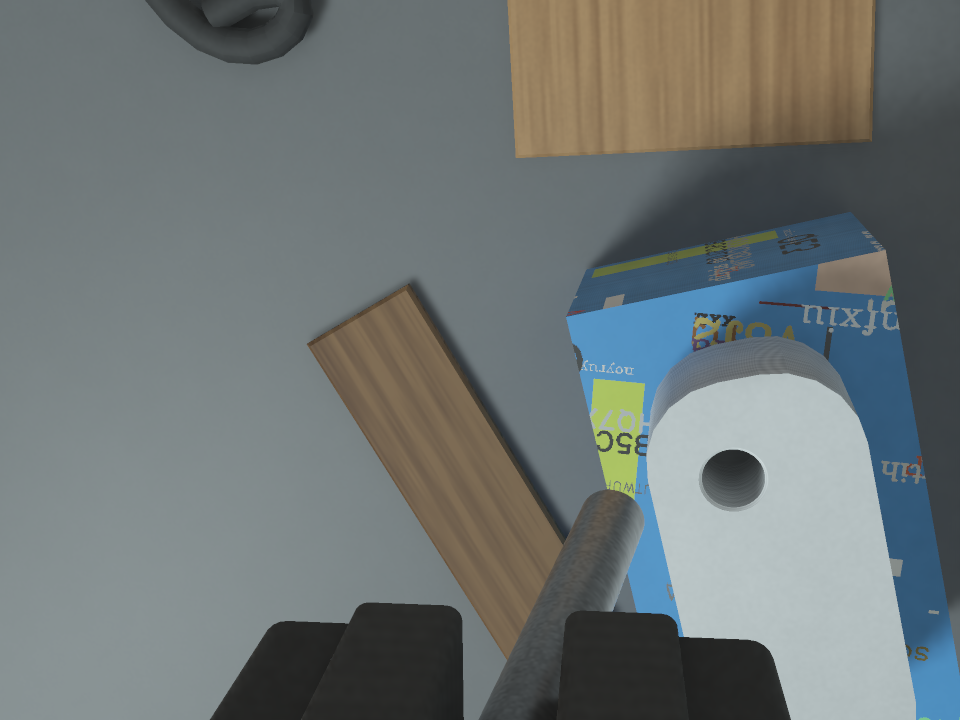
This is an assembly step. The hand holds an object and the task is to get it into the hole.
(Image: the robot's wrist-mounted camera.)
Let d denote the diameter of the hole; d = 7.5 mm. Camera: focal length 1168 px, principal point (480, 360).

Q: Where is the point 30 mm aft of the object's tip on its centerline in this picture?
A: (533, 701)
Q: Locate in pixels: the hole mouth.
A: (733, 479)
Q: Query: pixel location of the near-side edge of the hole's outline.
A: (734, 450)
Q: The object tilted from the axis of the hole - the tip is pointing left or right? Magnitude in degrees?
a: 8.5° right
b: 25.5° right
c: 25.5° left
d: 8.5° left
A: a
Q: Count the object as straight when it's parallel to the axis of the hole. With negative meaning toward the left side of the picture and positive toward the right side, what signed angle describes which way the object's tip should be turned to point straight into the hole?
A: -8.5°
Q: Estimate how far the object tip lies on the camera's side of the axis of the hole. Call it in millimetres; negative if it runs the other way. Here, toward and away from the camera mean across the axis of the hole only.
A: +4.2
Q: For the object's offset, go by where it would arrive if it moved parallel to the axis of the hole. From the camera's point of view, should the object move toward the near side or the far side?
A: Toward the far side.
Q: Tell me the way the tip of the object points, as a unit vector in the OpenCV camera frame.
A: [0.31, -0.37, 0.88]
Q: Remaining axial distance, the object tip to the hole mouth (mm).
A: 23.3 mm
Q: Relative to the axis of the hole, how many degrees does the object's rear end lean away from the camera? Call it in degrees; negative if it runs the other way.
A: +6.5
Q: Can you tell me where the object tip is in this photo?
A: (612, 518)
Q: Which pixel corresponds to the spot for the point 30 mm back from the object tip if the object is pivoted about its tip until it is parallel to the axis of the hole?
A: (588, 670)
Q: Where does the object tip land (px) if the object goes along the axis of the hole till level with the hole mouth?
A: (624, 442)
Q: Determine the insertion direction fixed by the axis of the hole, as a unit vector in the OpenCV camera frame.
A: [0.17, -0.27, 0.95]
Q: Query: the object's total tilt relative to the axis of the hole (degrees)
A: 10.7°
